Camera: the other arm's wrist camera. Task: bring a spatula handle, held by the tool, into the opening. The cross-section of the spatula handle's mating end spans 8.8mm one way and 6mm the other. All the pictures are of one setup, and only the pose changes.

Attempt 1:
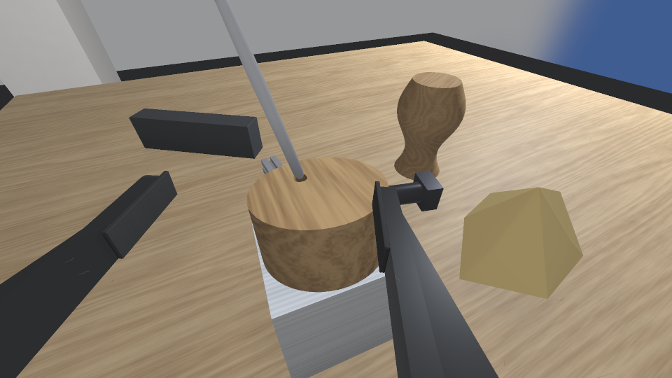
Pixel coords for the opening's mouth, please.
(300,177)
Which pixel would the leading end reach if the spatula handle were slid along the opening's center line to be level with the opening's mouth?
(300,177)

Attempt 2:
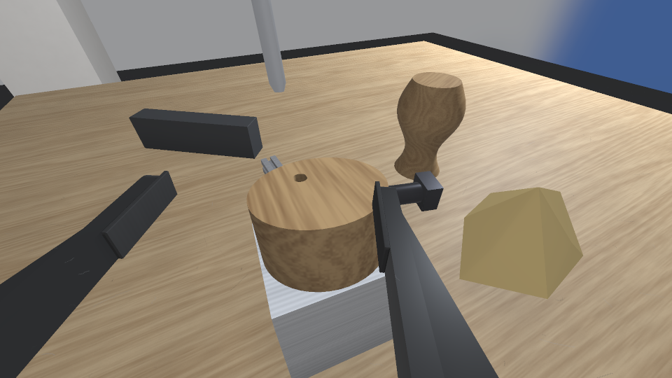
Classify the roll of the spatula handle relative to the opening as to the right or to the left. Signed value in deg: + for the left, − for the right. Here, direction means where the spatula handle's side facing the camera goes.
-34.2
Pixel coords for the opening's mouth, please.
(300,177)
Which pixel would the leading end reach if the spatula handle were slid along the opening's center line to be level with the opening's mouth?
(294,179)

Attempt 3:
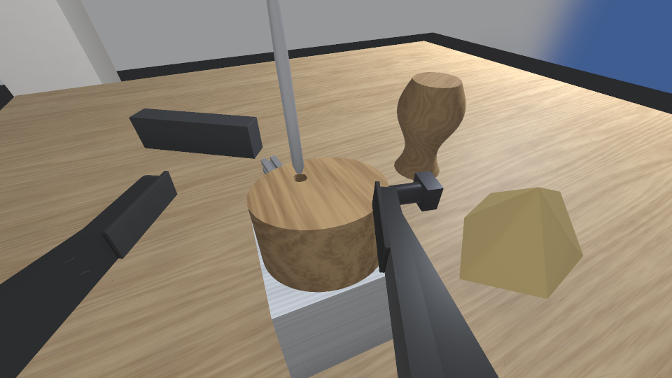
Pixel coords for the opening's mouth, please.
(300,177)
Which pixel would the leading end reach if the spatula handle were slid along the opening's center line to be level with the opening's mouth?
(300,177)

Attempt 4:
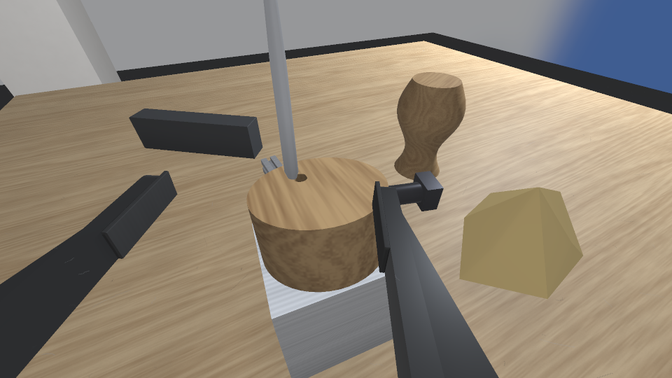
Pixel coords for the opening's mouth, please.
(300,177)
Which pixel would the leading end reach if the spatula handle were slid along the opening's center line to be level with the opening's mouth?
(292,179)

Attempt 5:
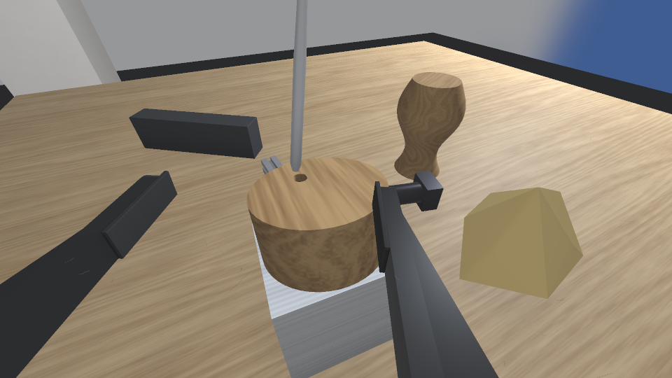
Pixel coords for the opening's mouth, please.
(300,177)
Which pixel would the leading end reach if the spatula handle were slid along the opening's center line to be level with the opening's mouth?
(295,170)

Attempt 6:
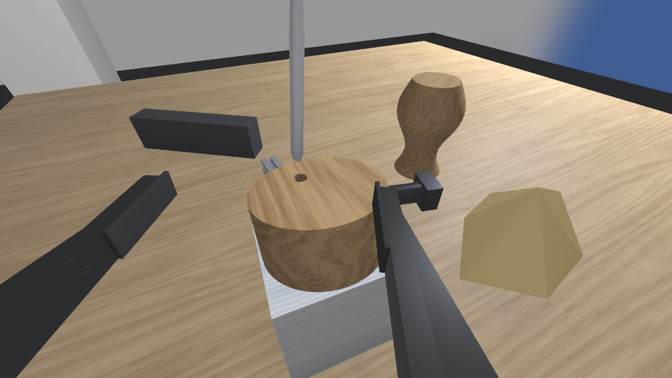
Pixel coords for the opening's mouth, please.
(300,177)
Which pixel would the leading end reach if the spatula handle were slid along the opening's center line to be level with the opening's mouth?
(299,177)

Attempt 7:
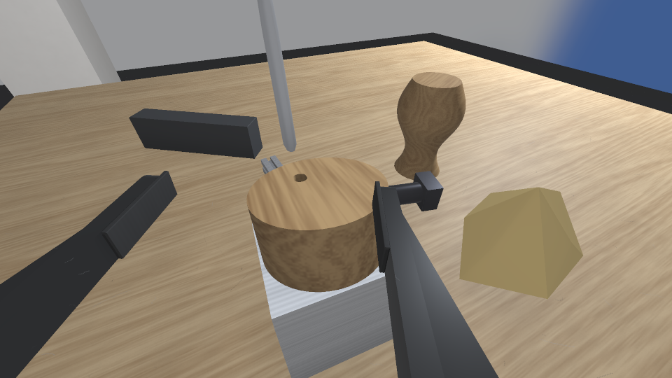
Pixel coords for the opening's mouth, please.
(300,177)
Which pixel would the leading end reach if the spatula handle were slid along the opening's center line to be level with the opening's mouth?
(294,171)

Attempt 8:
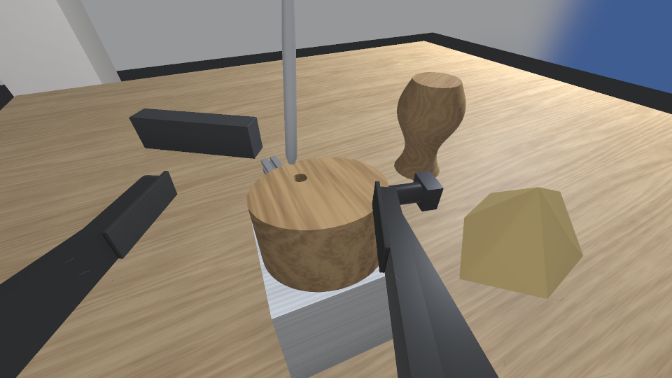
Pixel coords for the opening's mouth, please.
(300,177)
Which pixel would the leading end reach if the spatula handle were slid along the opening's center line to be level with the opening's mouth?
(293,176)
